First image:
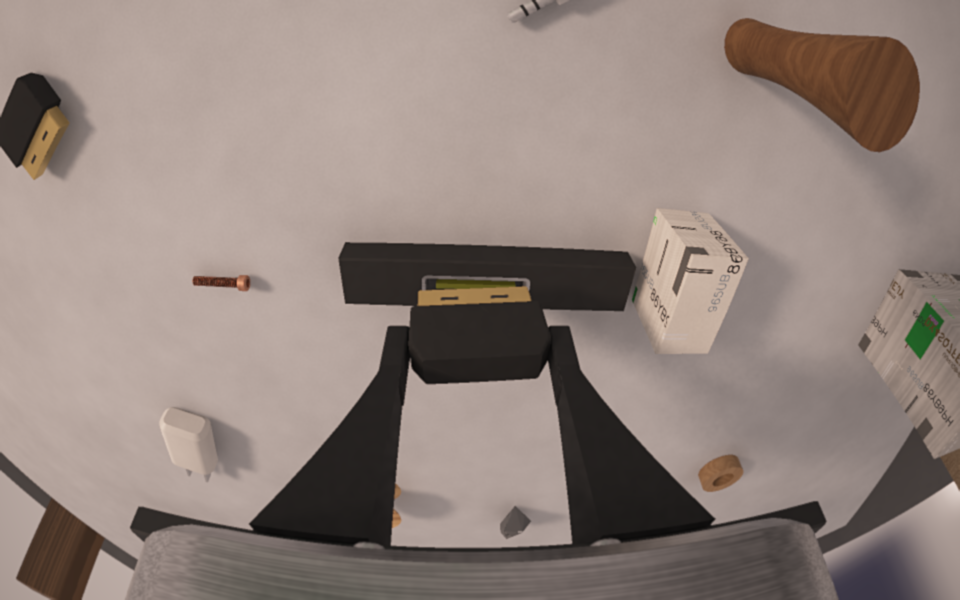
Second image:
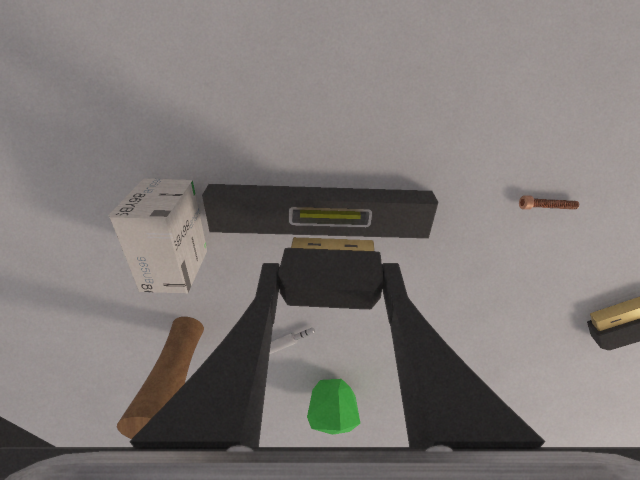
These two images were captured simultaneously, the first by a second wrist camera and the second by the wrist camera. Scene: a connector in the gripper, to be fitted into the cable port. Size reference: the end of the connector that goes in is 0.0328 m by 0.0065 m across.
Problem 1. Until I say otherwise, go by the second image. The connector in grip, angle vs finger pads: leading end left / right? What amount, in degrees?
4° right
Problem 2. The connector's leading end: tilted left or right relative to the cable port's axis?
Right
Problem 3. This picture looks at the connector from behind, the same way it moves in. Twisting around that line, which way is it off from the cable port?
Counterclockwise.
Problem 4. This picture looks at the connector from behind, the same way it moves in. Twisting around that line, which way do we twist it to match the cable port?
Clockwise.
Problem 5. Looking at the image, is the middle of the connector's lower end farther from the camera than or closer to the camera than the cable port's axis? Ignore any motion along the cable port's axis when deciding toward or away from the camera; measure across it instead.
Farther
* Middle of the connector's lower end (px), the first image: (473,296)
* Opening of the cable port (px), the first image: (475,288)
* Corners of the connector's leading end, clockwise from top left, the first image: (417,290), (527,286), (526,303), (419,307)
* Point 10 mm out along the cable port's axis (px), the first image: (476,307)
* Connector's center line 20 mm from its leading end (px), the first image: (478,341)
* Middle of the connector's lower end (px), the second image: (333,244)
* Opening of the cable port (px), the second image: (330,217)
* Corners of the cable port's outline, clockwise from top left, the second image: (291,209), (369,211), (367,225), (291,222)
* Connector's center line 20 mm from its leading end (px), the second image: (330,277)
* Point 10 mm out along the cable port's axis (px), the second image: (330,230)
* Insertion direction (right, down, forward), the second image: [0.00, -0.59, 0.81]
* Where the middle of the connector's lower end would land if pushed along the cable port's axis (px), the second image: (332,228)
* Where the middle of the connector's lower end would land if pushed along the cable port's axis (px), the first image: (472,274)
